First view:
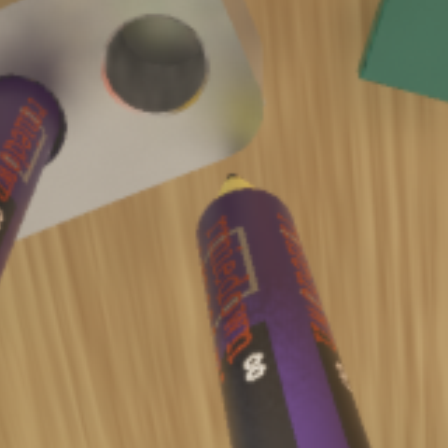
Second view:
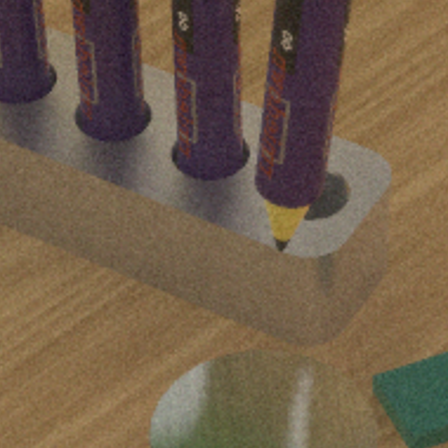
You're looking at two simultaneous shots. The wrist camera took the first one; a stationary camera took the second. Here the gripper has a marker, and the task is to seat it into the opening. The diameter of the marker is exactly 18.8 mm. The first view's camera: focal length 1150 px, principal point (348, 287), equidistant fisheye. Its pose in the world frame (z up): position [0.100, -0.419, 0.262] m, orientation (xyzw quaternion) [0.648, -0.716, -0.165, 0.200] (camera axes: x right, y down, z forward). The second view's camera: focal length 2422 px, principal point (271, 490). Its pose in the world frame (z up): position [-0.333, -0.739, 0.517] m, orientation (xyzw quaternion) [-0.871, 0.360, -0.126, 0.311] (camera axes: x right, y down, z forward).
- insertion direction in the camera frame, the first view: [-0.07, -0.50, 0.87]
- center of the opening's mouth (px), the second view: (310, 192)
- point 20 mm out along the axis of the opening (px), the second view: (311, 140)
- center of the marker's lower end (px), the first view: (232, 177)
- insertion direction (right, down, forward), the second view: [0.00, 0.63, 0.77]

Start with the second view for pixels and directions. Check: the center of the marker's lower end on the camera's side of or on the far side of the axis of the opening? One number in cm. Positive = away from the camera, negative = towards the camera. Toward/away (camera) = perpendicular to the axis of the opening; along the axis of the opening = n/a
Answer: -2.69

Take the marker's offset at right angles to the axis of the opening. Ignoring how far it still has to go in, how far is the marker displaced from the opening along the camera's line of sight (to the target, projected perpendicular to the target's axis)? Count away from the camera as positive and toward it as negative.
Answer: -26.9 mm
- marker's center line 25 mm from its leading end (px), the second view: (288, 188)
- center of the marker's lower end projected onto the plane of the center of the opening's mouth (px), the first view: (232, 169)
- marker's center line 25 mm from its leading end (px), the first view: (244, 227)

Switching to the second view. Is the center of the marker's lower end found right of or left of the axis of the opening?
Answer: left

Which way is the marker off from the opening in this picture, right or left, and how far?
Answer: Left, 8.2 mm

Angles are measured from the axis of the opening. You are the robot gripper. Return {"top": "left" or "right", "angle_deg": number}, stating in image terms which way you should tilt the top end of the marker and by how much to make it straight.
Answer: {"top": "left", "angle_deg": 5}

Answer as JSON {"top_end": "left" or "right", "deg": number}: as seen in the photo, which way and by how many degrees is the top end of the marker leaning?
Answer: {"top_end": "right", "deg": 5}
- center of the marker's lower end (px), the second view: (280, 249)

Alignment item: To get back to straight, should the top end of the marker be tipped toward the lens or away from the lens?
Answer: The top end should be tipped 4° away from the lens.

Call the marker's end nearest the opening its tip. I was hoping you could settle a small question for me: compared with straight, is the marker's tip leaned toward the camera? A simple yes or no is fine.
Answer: No
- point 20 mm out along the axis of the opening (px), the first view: (146, 100)
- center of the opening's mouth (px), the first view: (154, 66)
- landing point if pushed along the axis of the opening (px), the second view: (280, 259)
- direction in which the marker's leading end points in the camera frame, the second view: [-0.08, 0.57, 0.82]

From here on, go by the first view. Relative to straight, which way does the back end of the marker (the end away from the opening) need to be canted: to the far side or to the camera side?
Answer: Far side

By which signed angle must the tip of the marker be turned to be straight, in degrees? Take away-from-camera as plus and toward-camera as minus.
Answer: -2°

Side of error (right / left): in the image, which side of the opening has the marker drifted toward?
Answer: Right

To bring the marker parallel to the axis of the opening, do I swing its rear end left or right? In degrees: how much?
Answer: 6 degrees left

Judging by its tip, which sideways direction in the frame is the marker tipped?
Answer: Left
